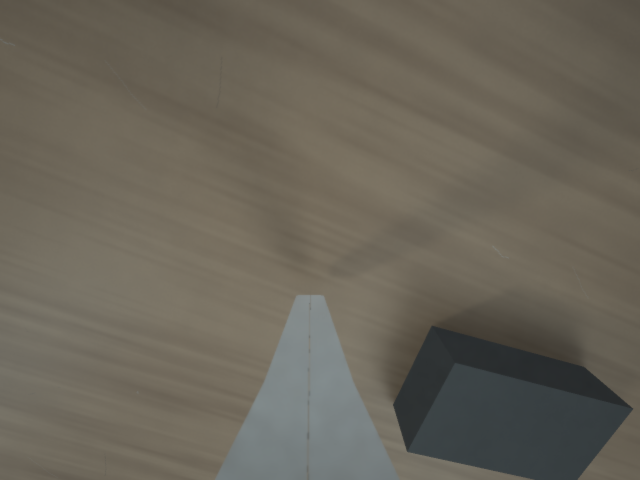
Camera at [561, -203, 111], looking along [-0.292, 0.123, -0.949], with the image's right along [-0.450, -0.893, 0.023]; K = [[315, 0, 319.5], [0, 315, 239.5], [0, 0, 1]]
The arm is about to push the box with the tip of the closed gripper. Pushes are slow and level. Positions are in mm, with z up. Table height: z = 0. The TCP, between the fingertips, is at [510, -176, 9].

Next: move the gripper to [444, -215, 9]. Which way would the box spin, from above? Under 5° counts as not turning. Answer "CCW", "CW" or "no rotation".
no rotation

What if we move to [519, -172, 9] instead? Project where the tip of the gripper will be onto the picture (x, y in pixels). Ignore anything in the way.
[289, 285]

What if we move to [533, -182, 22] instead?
[294, 255]
